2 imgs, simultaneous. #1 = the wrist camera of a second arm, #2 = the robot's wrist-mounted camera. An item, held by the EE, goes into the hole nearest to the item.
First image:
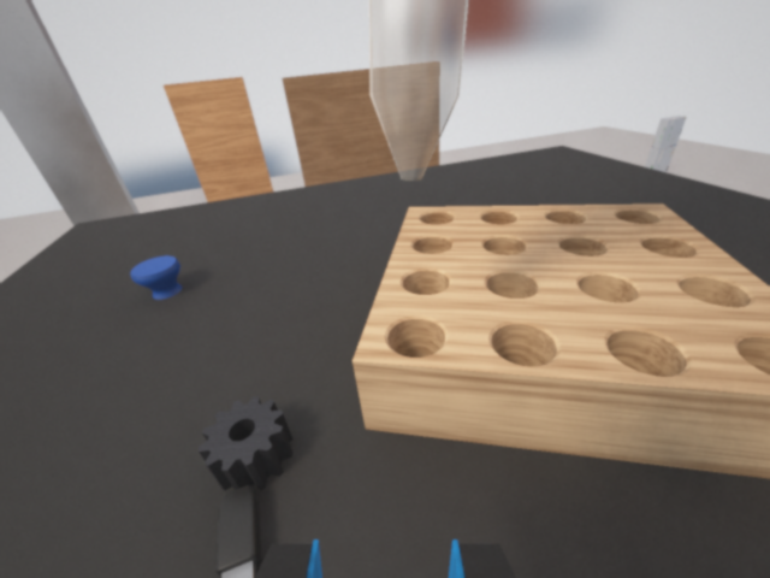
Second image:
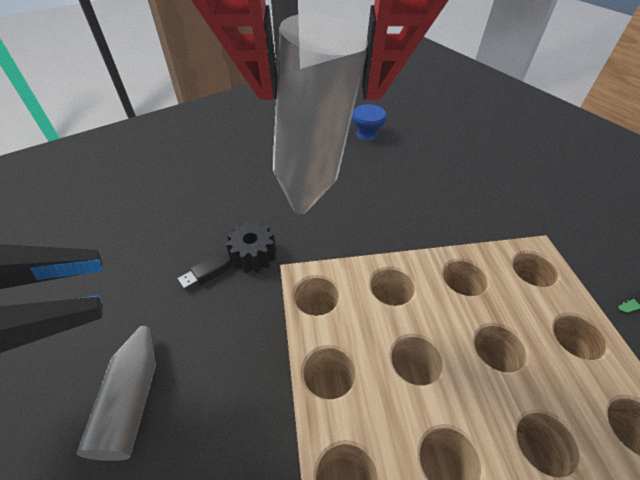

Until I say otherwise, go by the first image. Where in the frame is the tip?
(411, 178)
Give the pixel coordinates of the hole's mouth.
(416, 334)
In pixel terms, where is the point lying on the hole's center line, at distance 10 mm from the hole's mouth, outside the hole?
(415, 319)
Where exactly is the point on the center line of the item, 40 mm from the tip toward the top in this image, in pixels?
(416, 39)
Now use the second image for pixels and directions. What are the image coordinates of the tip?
(300, 208)
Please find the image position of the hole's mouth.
(316, 294)
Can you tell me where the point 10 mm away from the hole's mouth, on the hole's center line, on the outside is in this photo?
(316, 286)
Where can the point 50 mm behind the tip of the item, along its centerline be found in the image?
(313, 117)
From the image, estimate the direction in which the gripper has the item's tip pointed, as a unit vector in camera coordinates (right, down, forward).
[-0.14, 0.62, 0.77]
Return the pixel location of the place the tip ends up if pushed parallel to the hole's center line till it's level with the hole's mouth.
(303, 299)
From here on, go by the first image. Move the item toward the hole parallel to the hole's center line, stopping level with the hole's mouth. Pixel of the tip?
(418, 346)
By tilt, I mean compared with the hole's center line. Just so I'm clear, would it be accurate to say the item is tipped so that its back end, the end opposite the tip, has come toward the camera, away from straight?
No
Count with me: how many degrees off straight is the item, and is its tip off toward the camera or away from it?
6 degrees, toward the camera.
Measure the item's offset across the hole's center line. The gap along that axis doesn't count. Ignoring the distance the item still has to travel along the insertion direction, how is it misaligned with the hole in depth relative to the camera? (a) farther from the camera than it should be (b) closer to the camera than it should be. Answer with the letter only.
b
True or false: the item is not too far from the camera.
True
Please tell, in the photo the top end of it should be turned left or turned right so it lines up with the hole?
left
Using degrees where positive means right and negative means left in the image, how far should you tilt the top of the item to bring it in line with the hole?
-5°
